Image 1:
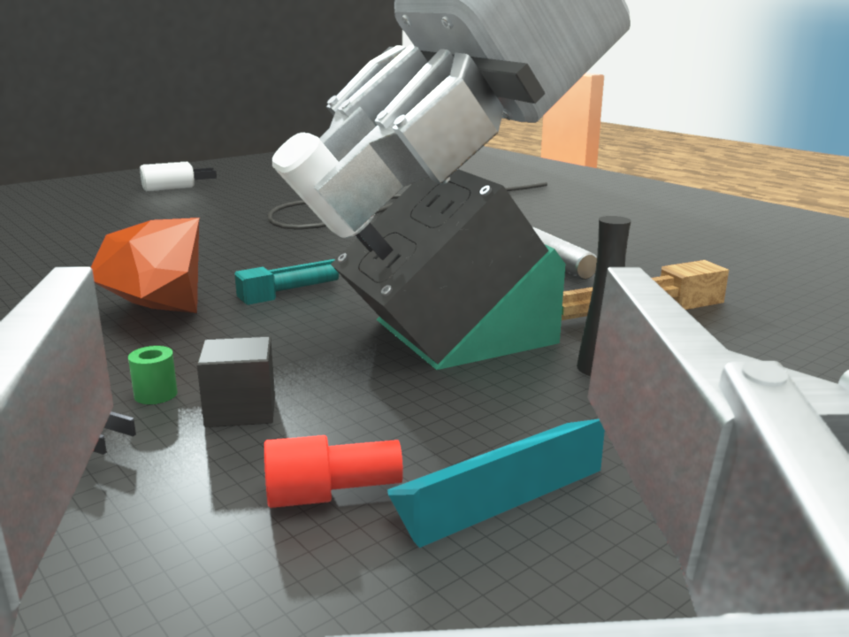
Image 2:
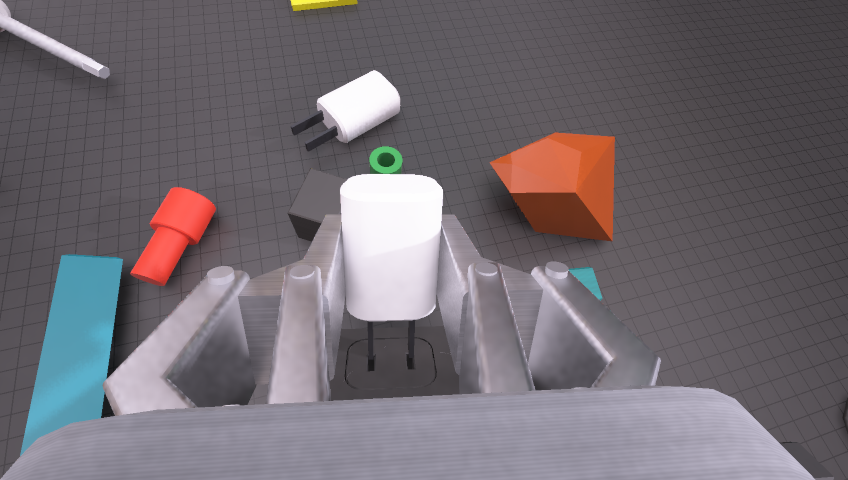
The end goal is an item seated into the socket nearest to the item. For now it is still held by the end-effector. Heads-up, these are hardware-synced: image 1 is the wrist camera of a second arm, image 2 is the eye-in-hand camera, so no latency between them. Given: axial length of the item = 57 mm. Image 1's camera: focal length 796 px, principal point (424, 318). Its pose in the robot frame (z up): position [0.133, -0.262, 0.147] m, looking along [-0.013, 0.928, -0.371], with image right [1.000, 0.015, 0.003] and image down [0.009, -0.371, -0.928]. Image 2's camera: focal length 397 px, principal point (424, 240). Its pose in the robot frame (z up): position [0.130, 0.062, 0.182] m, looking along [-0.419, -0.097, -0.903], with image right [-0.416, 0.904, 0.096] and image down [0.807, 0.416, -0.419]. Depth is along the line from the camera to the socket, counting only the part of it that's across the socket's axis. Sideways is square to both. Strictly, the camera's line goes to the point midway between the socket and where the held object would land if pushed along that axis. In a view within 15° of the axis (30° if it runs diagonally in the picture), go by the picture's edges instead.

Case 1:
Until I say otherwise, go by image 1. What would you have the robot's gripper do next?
It's lined up and straight, so guide it straight in.
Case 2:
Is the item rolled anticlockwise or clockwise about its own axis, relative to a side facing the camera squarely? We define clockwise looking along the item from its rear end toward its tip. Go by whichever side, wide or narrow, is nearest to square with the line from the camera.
Anticlockwise
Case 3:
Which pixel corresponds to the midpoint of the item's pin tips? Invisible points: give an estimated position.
(381, 251)
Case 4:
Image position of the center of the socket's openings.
(386, 256)
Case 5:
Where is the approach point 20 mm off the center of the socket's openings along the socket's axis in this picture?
(357, 223)
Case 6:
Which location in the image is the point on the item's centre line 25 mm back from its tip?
(344, 209)
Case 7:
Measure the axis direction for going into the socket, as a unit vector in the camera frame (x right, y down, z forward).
[0.55, 0.62, 0.55]
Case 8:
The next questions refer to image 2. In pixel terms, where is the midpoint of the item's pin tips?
(390, 352)
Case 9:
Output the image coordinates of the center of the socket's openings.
(390, 361)
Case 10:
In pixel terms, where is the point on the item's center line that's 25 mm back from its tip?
(391, 287)
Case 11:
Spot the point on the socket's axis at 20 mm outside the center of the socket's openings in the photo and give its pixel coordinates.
(391, 311)
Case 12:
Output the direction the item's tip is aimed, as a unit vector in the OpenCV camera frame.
[-0.04, 0.90, 0.44]
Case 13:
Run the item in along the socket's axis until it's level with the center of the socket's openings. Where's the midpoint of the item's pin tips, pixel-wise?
(390, 361)
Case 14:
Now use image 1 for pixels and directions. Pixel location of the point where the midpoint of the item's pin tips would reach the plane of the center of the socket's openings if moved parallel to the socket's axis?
(386, 256)
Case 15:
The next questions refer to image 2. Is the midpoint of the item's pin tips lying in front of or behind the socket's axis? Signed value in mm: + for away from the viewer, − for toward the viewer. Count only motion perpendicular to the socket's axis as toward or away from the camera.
0.1
